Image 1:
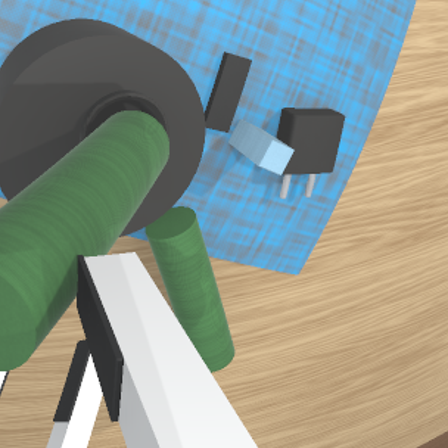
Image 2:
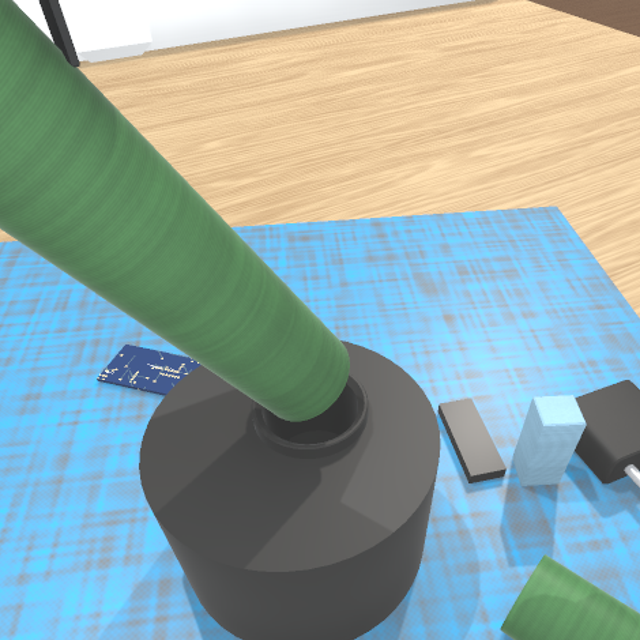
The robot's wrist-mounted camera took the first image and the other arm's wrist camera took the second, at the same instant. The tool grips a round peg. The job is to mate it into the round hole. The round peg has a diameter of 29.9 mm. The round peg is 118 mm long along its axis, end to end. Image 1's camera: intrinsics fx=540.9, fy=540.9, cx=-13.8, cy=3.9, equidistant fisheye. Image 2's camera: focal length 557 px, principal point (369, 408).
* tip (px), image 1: (132, 146)
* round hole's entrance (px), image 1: (126, 136)
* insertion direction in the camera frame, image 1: [0.00, -0.08, 1.00]
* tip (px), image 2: (306, 376)
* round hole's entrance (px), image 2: (310, 402)
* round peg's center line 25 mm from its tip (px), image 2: (257, 335)
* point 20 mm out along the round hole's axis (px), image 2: (305, 356)
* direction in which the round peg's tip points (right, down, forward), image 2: [0.43, 0.39, 0.81]
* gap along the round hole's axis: 12 mm
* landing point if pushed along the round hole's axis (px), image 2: (308, 402)
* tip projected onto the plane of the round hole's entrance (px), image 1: (125, 136)
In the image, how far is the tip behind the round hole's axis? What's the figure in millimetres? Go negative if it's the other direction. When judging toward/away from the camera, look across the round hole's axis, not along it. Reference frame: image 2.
0
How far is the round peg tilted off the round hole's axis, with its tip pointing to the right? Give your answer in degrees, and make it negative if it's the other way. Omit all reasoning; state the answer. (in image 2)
28
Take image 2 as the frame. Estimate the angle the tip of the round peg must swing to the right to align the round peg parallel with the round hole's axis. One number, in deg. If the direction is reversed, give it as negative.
-28
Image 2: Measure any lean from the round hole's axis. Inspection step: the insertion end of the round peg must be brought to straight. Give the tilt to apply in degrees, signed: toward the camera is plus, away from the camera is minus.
12°
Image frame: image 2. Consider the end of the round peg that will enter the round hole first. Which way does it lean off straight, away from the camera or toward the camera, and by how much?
Away from the camera, 12°
